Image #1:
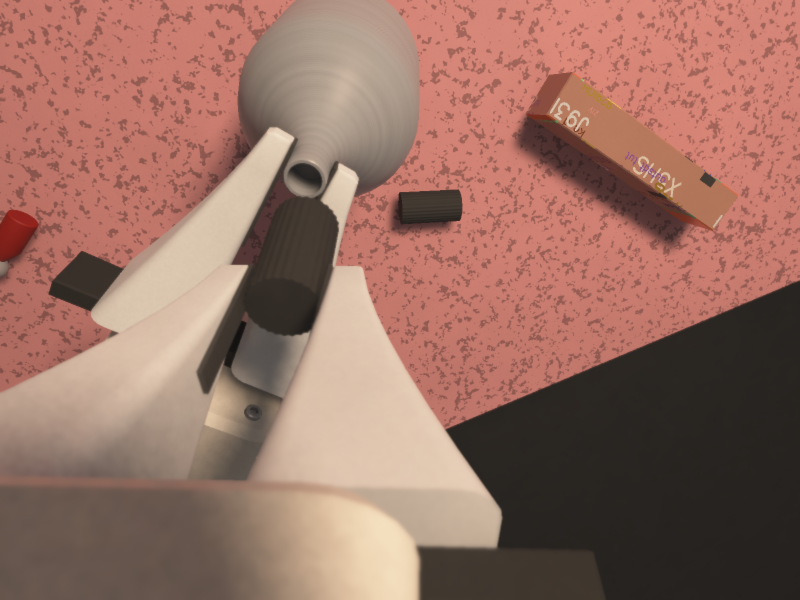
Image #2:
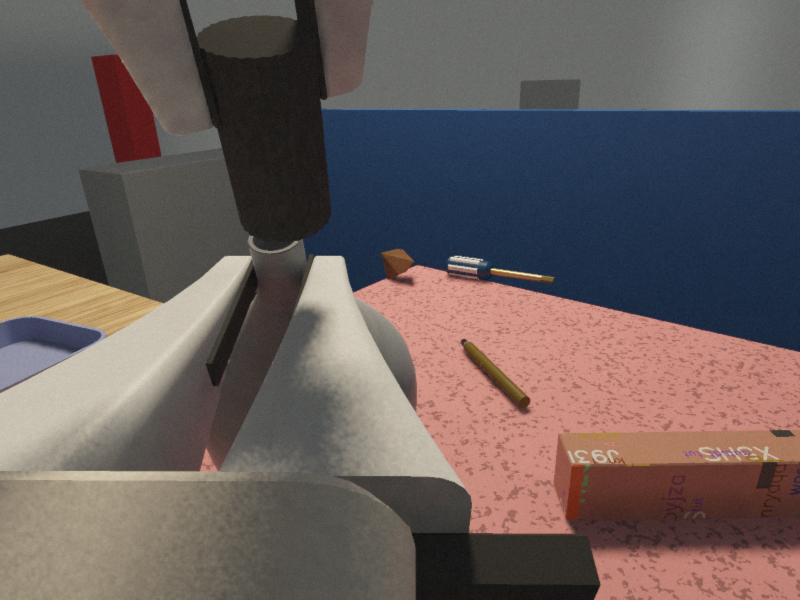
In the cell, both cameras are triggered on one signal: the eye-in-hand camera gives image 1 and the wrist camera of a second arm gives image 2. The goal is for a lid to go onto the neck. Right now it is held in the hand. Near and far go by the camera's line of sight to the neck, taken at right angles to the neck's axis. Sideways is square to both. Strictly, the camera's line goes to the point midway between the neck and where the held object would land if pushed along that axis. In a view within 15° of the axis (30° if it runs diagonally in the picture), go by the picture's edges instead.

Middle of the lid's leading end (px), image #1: (306, 224)
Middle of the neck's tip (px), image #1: (304, 179)
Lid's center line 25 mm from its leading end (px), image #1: (287, 294)
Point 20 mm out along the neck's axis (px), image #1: (288, 222)
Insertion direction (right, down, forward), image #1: [0.02, -0.64, 0.77]
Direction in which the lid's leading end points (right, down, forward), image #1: [0.01, -0.67, 0.74]
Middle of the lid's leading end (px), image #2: (286, 214)
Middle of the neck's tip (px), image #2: (274, 237)
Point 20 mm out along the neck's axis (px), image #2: (253, 139)
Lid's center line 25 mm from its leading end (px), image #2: (261, 67)
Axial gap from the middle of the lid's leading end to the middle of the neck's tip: 9.0 mm
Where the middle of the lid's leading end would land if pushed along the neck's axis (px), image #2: (294, 255)
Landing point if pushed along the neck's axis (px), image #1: (312, 206)
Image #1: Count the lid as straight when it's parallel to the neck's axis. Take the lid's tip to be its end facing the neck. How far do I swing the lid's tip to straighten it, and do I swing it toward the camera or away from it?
2°, away from the camera
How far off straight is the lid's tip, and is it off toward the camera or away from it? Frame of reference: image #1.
2°, toward the camera
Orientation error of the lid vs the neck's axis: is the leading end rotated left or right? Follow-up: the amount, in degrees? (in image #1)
Left, 2°
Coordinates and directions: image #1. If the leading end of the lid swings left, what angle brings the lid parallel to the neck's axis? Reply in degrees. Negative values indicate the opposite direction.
-2
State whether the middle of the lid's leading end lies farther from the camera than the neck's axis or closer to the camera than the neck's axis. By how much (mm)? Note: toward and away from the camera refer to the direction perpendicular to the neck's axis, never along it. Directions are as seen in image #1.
Farther, 6.2 mm
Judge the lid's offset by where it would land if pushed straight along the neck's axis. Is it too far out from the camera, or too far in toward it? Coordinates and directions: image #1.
Too far out from the camera, 6.2 mm.
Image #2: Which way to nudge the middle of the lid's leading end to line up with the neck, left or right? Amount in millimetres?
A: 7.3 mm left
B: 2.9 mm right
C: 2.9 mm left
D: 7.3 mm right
C
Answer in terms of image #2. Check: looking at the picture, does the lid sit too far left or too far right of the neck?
Too far right
